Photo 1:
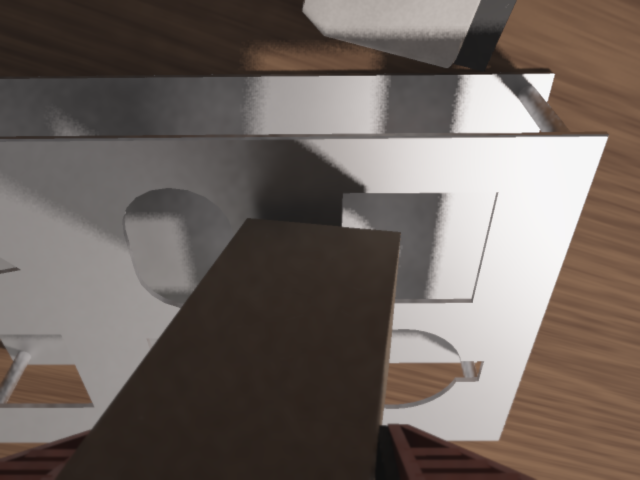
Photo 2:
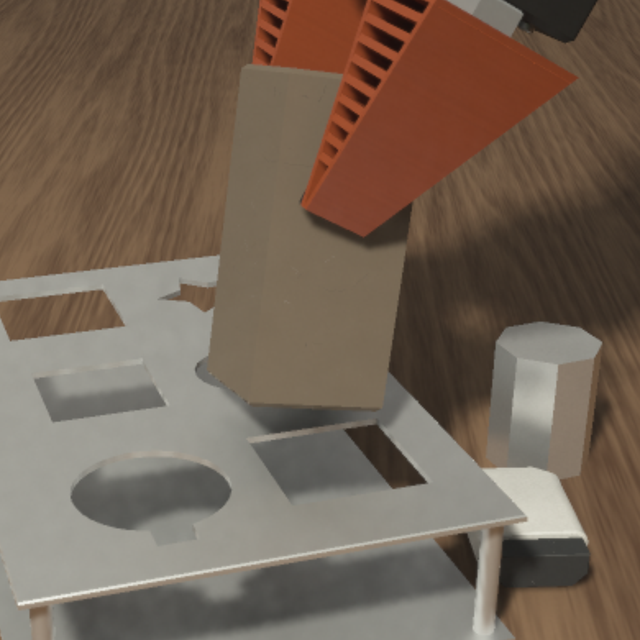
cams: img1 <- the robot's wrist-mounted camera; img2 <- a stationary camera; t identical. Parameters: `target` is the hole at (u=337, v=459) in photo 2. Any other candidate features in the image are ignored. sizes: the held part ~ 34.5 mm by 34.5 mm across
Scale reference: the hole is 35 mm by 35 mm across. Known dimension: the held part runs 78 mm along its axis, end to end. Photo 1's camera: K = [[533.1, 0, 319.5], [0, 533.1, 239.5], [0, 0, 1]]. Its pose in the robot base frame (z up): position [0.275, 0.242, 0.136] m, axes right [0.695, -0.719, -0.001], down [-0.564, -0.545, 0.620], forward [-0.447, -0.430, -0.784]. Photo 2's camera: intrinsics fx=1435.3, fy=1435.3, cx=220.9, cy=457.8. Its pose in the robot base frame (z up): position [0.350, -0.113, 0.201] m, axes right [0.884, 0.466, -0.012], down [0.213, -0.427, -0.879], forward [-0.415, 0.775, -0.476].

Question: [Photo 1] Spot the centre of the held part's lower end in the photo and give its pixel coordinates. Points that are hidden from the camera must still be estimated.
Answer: (322, 287)
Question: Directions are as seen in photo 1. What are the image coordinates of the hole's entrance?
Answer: (413, 252)
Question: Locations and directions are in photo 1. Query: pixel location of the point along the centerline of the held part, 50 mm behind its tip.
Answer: (263, 458)
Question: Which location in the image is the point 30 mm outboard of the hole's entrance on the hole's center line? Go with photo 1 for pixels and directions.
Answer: (433, 348)
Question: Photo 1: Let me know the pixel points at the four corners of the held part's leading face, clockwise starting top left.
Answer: (254, 220), (395, 234), (385, 350), (260, 334)
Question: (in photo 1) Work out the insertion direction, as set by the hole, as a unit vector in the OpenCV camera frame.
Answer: [0.00, -0.62, 0.78]
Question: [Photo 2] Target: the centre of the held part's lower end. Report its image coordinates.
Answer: (291, 393)
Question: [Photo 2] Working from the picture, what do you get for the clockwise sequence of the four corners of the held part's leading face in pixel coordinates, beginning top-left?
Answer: (212, 375), (327, 381), (375, 411), (251, 406)
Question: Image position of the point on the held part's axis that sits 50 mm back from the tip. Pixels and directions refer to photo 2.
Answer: (317, 192)
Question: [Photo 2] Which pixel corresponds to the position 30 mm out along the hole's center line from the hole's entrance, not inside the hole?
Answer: (340, 345)
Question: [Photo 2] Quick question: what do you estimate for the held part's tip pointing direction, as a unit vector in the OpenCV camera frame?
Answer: [-0.11, 0.96, 0.26]
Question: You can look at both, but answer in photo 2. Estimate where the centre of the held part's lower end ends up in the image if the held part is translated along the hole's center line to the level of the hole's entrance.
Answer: (291, 422)
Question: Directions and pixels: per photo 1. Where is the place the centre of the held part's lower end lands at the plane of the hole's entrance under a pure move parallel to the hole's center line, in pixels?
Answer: (322, 265)
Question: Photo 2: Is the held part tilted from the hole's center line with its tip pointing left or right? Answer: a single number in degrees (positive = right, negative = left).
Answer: -6
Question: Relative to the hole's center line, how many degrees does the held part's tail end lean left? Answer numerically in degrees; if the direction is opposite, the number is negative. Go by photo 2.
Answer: -6
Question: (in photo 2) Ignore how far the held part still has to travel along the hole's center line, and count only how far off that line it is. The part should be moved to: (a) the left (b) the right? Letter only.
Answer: b
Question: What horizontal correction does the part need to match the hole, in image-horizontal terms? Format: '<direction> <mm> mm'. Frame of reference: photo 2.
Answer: right 11 mm
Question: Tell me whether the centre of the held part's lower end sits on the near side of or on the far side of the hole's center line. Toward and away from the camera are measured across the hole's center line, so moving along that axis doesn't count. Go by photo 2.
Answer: far side
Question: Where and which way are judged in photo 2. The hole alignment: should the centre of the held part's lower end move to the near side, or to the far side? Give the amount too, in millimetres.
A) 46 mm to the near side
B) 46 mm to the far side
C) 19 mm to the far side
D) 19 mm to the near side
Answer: D
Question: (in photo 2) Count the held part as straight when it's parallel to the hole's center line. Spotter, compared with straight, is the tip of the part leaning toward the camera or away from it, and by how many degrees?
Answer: Toward the camera, 14°
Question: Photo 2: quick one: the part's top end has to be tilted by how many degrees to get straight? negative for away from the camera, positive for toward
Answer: +14°
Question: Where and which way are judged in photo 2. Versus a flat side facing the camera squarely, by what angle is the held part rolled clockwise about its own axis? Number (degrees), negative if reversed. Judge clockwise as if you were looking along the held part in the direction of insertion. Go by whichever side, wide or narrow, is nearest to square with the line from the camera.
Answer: -22
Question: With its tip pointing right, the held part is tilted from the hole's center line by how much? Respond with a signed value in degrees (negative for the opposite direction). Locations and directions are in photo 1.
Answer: 9
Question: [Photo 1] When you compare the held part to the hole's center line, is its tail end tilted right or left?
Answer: left
